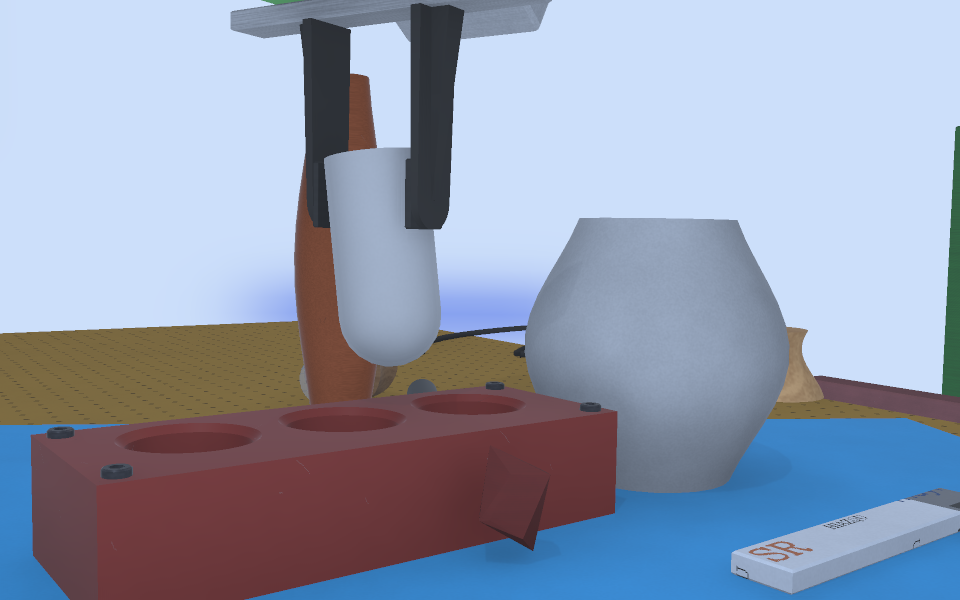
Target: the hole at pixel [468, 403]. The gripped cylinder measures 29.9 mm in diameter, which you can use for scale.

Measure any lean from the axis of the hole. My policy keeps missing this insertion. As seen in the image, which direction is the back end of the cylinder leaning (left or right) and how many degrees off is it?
Left, 6 degrees
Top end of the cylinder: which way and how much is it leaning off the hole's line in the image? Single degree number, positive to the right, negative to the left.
-6°
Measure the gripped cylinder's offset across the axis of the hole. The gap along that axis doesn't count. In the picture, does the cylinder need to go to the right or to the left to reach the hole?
It needs to go to the right.
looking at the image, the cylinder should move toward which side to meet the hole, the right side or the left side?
the right side
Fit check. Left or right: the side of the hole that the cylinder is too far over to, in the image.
Left
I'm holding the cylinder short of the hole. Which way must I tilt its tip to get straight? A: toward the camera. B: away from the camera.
B
